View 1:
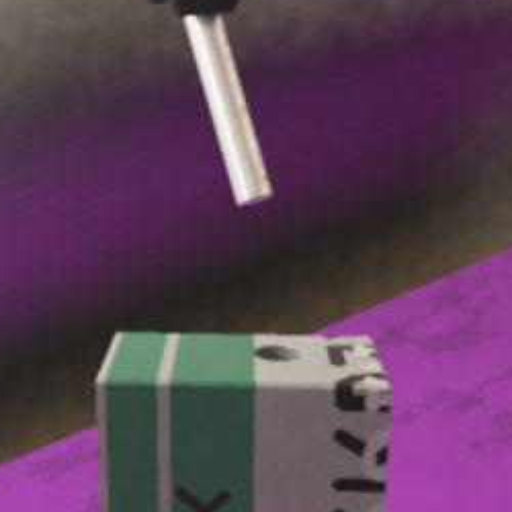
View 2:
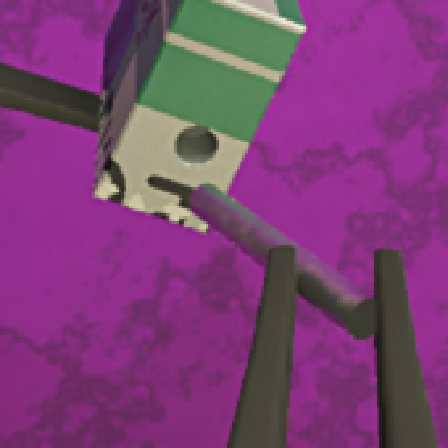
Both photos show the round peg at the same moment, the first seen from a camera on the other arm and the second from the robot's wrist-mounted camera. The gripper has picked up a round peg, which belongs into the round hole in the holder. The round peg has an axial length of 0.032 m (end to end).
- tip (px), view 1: (255, 199)
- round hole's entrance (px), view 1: (278, 352)
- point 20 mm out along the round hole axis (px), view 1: (282, 192)
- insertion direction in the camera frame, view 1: [0.01, 0.97, 0.26]
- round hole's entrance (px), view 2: (196, 146)
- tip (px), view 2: (204, 200)
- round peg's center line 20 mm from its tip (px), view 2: (295, 267)
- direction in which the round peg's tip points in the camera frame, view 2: [-0.51, -0.14, 0.85]
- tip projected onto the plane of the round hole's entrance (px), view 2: (196, 123)
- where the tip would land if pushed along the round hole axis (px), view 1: (252, 355)

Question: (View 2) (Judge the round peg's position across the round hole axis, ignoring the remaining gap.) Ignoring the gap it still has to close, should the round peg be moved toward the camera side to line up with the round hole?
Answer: No

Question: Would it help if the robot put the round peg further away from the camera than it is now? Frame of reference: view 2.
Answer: Yes

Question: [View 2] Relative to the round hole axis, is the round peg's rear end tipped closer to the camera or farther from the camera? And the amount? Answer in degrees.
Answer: 6° closer

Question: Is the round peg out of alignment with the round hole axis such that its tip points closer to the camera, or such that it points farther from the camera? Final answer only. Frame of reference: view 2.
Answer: farther

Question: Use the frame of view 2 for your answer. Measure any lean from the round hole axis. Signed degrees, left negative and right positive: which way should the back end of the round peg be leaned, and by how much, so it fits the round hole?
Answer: -25°
